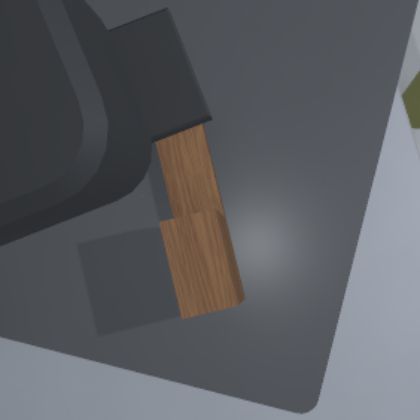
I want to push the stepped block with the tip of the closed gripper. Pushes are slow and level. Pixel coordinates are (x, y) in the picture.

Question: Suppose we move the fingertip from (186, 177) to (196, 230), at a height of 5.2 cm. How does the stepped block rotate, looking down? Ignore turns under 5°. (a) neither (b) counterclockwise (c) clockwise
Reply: a
